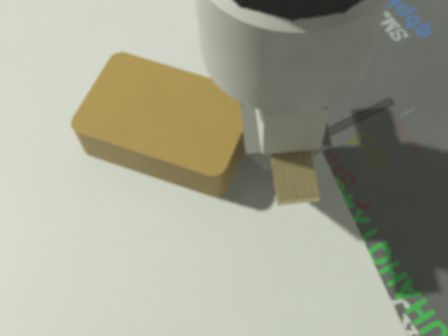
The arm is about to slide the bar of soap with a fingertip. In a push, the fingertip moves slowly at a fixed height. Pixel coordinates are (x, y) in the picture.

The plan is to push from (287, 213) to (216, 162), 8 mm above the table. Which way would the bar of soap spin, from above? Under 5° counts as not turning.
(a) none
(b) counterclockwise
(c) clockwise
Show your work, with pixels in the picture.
In the picture, it goes mostly left.
The center of mass is at (167, 122). Projected to the push's height, it's at (168, 127).
The push's line passes through the center of mass.
Pushing left, through the center of mass, slides it with almost no turn.
Answer: a
